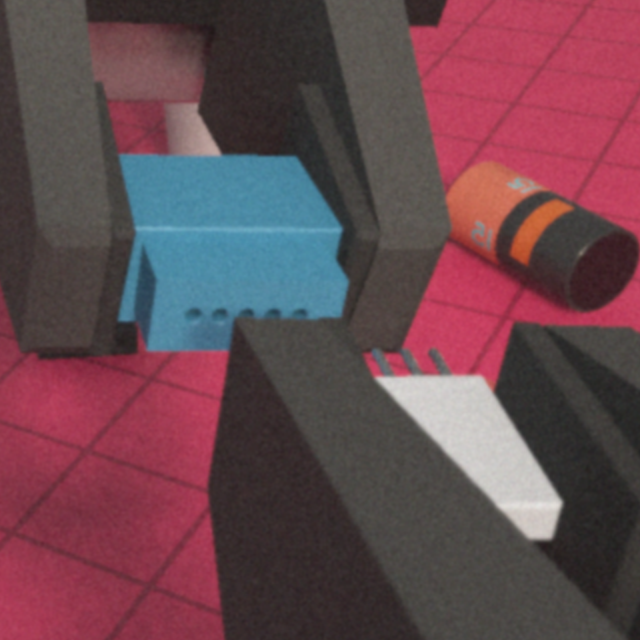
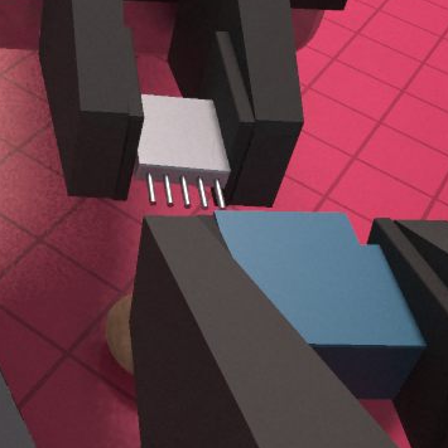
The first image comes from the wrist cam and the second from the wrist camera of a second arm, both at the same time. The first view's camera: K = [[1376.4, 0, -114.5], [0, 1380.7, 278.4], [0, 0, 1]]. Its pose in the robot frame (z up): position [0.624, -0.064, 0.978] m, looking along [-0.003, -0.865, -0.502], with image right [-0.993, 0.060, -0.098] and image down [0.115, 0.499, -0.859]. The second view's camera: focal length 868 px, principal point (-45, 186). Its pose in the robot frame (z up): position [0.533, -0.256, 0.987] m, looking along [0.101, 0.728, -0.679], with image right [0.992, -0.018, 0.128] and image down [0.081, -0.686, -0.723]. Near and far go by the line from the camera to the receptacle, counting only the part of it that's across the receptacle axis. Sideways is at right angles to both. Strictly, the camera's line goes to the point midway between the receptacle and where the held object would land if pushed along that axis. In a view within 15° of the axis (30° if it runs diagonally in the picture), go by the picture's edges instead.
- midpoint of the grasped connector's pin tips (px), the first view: (376, 352)
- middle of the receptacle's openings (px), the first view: (246, 316)
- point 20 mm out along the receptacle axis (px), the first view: (307, 446)
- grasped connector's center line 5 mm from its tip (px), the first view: (393, 383)
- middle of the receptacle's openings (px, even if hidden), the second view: (272, 231)
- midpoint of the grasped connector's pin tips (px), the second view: (187, 206)
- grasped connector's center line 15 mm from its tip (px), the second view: (175, 139)
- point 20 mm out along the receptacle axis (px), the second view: (240, 141)
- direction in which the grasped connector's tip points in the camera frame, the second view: [-0.06, 0.69, -0.72]
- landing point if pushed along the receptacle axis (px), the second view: (194, 232)
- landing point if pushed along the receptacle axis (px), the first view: (358, 321)
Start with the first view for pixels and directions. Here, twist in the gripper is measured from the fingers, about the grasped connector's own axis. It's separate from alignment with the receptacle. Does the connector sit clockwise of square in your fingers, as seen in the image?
No
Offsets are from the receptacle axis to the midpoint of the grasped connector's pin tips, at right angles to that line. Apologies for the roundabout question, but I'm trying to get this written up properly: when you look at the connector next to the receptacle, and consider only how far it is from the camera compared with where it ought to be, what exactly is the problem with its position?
It's too far from the camera
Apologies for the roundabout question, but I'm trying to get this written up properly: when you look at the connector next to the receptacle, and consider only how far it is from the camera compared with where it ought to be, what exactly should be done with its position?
Move it closer to the camera
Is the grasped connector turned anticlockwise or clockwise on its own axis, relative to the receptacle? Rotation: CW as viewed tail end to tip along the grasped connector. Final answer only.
anticlockwise
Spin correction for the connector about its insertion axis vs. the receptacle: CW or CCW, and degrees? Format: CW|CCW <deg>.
CW 3.0
